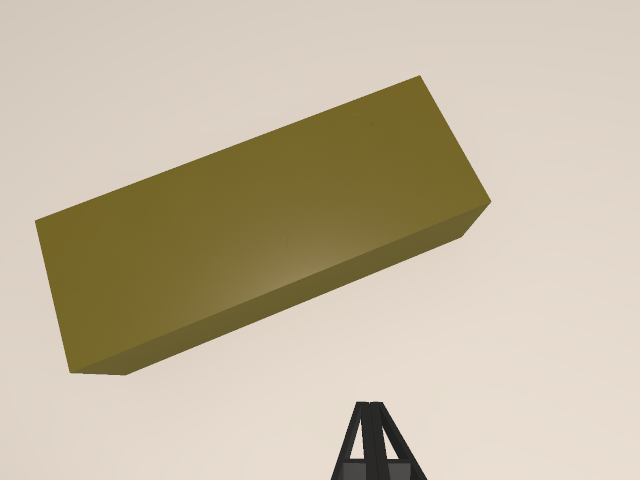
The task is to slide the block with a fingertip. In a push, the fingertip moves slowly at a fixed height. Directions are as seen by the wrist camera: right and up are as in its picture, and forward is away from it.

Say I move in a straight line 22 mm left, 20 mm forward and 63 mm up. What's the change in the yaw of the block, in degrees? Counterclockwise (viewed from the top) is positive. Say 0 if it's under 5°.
18

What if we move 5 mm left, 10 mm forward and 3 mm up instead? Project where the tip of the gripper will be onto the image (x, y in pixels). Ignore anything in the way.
[353, 390]
